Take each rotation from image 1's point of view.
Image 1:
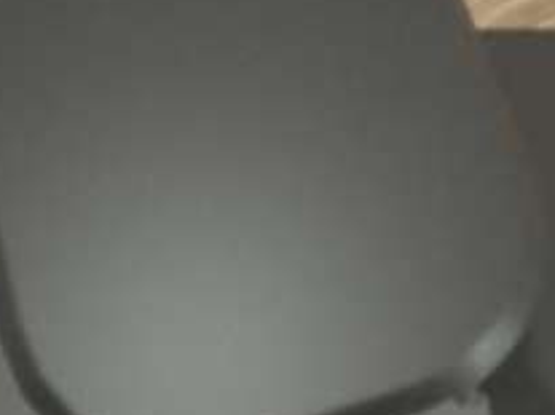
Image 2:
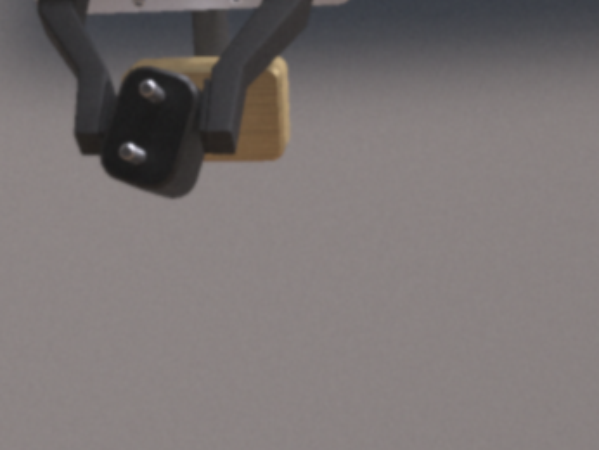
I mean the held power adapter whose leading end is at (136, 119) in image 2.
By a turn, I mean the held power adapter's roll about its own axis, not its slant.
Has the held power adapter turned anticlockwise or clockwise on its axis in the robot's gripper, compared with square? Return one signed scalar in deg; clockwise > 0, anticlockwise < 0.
-17
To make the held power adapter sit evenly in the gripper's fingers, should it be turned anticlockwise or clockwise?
Clockwise
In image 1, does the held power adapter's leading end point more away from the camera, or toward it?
Away
